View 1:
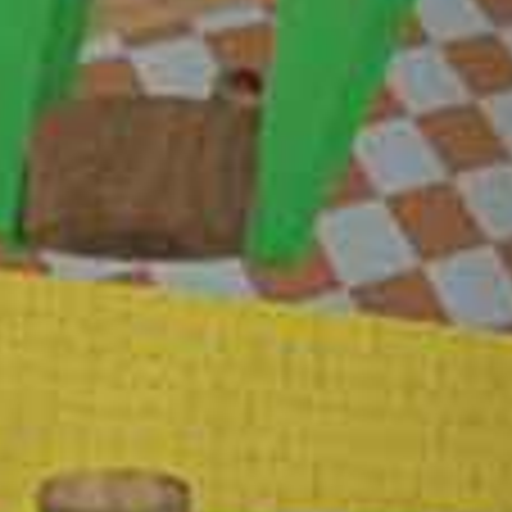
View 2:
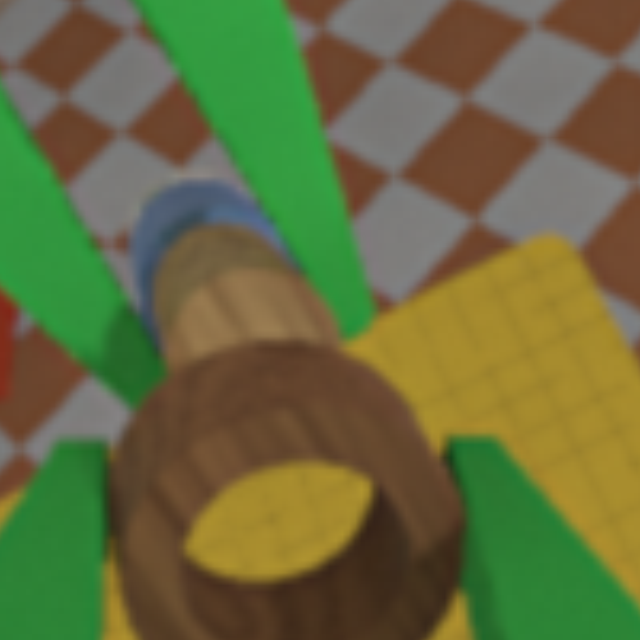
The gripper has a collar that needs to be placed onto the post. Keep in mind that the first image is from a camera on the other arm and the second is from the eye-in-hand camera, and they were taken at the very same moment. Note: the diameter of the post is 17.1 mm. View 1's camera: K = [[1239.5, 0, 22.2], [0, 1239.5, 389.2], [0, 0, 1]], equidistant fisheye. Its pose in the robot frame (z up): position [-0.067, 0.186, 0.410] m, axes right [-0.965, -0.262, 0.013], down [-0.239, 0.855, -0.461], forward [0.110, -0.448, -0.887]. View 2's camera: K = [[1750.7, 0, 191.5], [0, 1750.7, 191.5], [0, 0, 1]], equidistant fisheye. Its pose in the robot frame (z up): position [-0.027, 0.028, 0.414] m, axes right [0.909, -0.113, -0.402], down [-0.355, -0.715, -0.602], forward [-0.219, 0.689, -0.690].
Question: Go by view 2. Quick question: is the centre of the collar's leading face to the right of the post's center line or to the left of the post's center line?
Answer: left
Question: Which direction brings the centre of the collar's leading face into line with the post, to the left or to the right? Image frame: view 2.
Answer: right
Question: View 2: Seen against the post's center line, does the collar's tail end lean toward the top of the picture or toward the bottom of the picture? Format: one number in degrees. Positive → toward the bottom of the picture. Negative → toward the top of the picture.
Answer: +14
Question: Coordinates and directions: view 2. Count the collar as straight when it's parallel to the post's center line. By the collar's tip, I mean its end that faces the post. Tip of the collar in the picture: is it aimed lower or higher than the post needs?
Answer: higher
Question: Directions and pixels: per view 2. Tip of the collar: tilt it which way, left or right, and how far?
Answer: 4° to the right
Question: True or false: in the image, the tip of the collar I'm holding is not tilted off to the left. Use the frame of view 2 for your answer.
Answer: False
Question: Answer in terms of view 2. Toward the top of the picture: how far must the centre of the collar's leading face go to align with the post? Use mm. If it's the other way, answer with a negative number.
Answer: +6.3
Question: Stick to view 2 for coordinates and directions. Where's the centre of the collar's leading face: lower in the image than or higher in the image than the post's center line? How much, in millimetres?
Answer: lower, 6.3 mm
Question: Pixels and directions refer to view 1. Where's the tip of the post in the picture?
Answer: (113, 488)
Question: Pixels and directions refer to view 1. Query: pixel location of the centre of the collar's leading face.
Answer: (147, 244)
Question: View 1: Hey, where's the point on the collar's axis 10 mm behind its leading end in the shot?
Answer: (148, 155)
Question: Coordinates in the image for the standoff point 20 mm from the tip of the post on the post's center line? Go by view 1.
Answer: (111, 306)
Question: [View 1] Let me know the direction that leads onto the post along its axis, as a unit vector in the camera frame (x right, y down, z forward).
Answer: [0.02, 0.98, 0.19]
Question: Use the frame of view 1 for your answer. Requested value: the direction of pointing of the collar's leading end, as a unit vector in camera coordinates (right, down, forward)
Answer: [-0.03, 1.00, -0.05]
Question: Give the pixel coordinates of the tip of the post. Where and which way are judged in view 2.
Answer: (255, 356)
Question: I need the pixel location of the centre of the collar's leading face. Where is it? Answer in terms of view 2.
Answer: (268, 487)
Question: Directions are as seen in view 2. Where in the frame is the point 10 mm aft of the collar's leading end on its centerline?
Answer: (289, 547)
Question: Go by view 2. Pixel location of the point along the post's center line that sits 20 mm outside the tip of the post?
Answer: (275, 397)
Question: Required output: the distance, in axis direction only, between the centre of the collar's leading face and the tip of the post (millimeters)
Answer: 26.2 mm
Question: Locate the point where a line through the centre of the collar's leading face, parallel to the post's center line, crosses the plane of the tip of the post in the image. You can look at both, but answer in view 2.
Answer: (242, 420)
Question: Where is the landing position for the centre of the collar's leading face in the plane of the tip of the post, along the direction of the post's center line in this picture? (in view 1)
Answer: (148, 476)
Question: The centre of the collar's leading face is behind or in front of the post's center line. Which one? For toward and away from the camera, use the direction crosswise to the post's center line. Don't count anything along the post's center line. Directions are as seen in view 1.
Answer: behind
